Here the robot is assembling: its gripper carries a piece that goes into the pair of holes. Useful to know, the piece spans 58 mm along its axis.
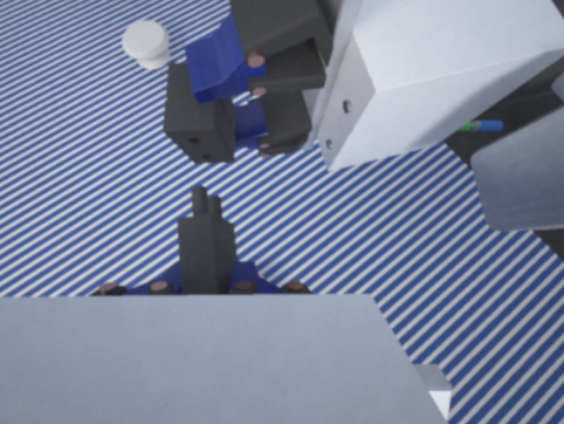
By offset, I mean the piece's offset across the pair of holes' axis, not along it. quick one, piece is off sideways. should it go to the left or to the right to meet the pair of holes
to the left

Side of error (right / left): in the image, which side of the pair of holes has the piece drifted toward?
Right

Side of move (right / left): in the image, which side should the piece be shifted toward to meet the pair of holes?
Left

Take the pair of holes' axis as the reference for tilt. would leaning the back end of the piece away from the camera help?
yes

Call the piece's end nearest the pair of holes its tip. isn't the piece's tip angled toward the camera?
no

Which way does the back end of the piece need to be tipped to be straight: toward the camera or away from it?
The back end needs to be tipped away from the camera.

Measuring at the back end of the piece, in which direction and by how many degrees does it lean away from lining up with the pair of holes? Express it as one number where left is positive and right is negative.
-7°
